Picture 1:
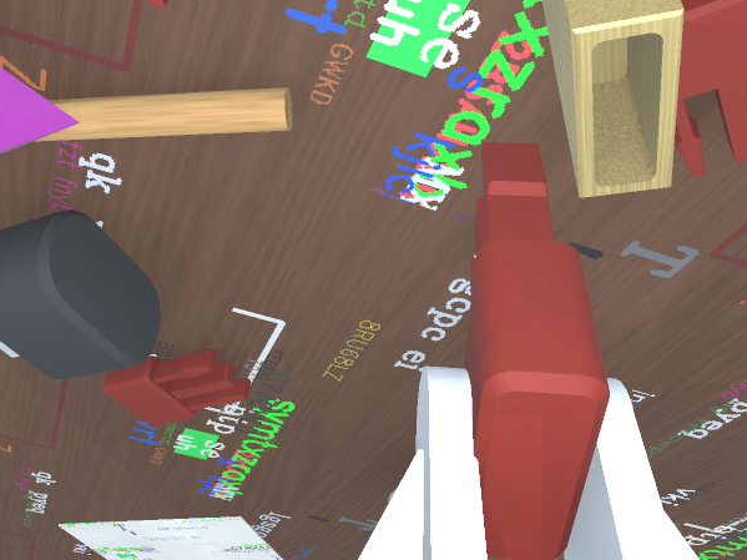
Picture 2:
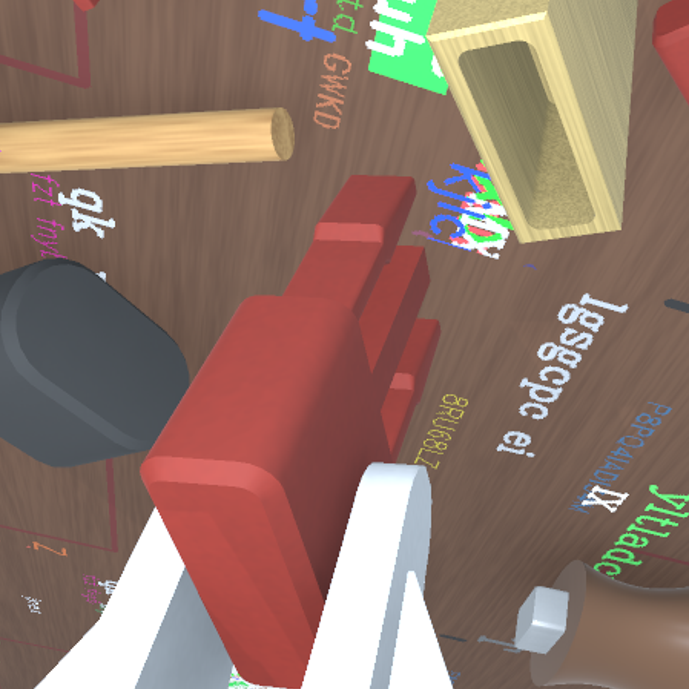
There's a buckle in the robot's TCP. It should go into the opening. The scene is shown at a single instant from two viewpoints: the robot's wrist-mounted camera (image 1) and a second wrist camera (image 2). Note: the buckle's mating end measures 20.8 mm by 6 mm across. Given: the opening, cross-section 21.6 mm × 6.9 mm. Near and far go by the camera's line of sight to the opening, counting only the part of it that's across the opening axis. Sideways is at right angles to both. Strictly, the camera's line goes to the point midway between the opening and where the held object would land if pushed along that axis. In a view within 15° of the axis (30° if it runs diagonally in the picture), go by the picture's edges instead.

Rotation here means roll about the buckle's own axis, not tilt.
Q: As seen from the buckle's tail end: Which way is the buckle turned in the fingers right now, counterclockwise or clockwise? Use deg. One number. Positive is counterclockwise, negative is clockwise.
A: 4
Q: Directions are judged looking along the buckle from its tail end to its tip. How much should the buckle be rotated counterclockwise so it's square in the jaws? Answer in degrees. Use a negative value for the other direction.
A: -4
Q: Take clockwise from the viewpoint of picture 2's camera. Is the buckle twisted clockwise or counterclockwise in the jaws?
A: counterclockwise
